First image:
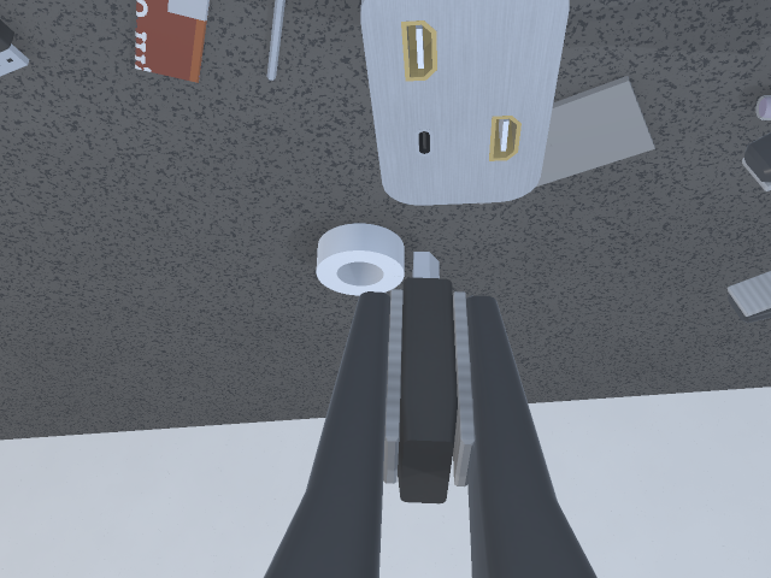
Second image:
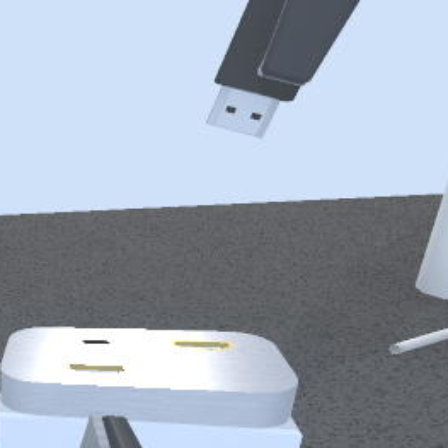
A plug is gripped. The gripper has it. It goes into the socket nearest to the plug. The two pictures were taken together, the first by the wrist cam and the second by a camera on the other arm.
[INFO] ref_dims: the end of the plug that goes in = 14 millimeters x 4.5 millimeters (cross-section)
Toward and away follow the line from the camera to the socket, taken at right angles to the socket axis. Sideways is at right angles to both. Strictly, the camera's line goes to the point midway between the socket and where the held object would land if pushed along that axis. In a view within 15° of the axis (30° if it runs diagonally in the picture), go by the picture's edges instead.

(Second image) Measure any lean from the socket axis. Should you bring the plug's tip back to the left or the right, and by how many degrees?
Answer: The right, 17°

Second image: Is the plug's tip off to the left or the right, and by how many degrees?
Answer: The left, 17°
